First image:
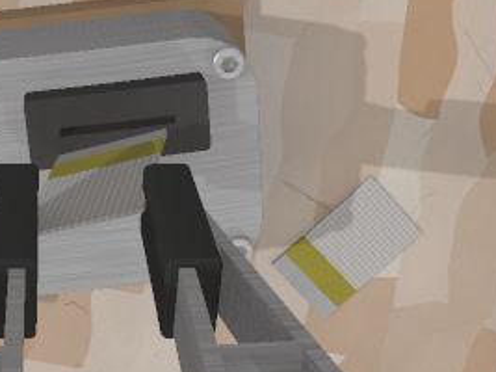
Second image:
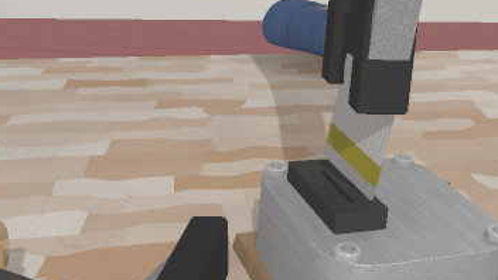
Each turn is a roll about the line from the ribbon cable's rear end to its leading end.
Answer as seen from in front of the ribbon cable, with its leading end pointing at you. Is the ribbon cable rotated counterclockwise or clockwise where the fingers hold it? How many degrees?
Clockwise, 21°
